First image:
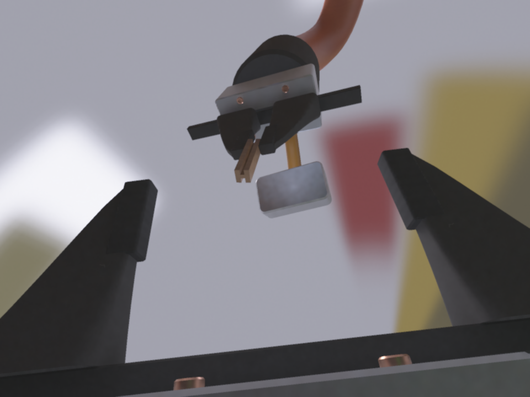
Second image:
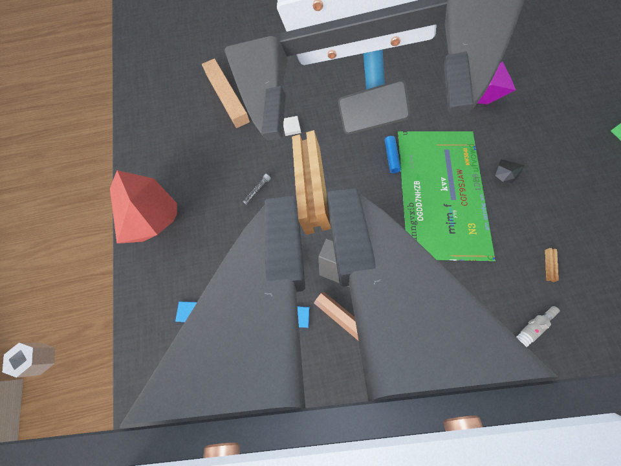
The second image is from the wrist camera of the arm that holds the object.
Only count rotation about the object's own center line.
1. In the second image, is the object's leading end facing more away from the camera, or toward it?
away
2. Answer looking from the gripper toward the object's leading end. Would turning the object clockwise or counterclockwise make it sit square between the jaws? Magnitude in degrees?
clockwise, 11°
